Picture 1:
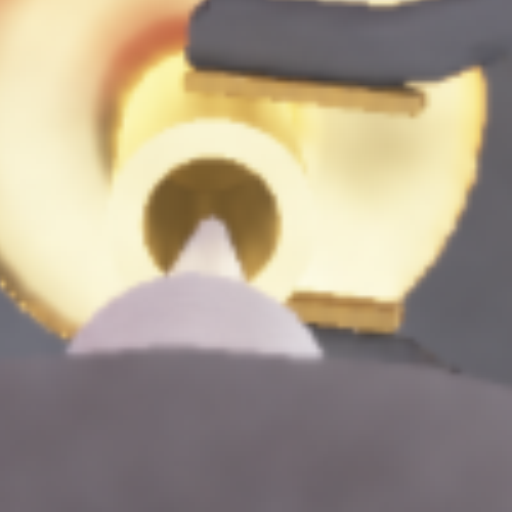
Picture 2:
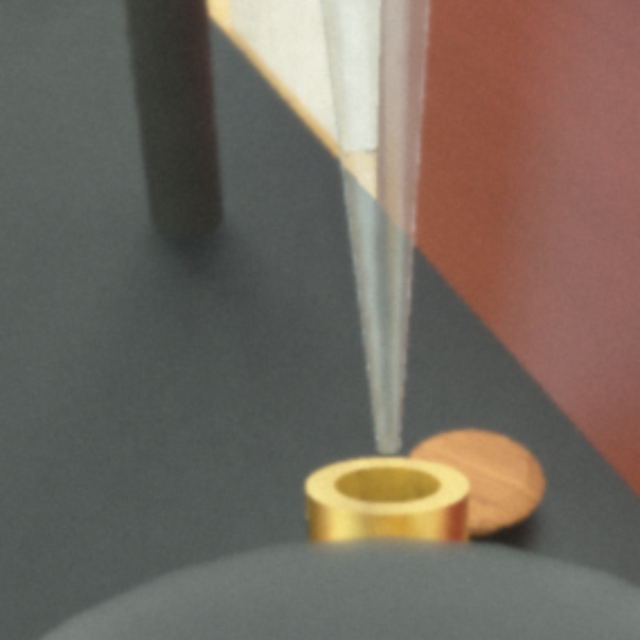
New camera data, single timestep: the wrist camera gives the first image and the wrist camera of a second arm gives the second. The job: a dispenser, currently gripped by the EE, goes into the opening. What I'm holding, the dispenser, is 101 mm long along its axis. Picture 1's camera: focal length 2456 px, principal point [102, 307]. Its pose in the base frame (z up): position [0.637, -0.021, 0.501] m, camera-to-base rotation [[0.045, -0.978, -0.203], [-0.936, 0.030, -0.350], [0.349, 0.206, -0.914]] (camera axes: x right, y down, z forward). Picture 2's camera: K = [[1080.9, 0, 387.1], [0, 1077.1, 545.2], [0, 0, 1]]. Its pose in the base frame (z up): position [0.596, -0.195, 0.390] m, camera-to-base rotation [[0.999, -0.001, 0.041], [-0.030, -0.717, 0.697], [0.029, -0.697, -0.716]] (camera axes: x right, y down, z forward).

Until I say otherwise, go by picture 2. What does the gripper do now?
It's lined up and straight, so slide it straight in.
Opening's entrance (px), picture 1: [211, 225]
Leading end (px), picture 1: [211, 232]
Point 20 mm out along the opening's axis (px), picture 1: [213, 271]
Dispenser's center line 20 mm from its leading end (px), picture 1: [206, 287]
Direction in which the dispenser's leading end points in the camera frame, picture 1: [0.07, -0.24, 0.97]
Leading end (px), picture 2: [388, 450]
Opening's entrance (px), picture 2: [387, 484]
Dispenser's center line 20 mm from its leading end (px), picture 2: [383, 267]
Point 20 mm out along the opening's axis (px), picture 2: [387, 306]
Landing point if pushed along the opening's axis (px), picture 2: [388, 484]
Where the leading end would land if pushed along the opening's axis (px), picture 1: [211, 223]
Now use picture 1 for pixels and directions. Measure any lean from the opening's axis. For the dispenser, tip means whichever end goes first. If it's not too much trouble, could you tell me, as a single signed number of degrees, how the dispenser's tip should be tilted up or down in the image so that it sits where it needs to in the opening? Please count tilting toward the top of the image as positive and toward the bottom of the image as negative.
-2°
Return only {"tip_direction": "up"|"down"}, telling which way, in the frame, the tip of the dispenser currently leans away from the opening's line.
{"tip_direction": "up"}
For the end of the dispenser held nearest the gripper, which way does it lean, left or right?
left
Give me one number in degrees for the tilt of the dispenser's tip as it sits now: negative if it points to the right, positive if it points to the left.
-2°
